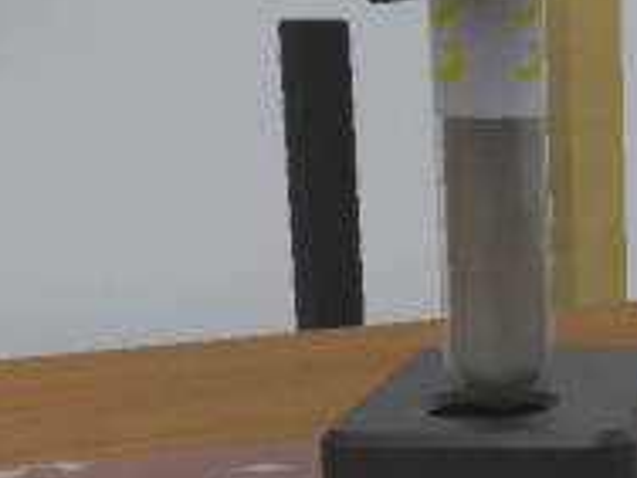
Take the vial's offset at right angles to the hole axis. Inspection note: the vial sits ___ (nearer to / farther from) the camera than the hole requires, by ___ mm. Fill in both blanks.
Nearer to, 3.4 mm

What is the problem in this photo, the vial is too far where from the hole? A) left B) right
B
